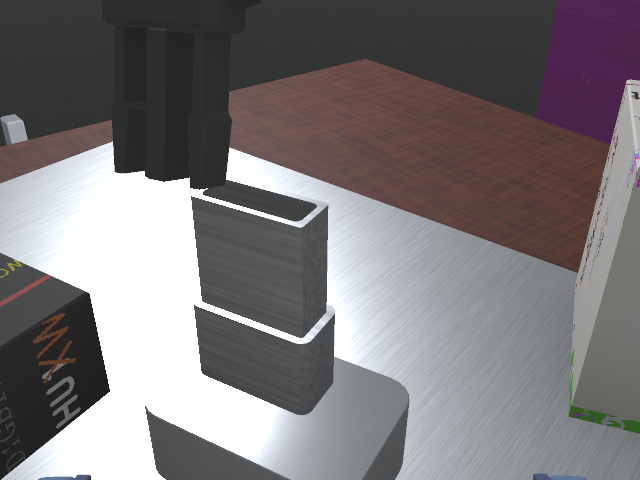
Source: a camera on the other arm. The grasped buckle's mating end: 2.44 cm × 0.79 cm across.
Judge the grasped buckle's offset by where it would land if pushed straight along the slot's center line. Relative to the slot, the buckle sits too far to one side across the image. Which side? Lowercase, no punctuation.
left
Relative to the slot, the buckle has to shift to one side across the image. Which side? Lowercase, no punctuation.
right
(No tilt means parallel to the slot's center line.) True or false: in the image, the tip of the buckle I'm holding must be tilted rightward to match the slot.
True
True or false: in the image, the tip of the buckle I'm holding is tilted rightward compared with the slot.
False
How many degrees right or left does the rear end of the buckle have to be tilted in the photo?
7° left.
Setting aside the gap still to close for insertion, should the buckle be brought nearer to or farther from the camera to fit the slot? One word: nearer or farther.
farther
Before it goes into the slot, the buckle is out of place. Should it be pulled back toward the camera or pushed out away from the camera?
Pushed out
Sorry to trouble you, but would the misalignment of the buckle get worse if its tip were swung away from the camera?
No
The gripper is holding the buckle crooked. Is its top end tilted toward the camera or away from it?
away
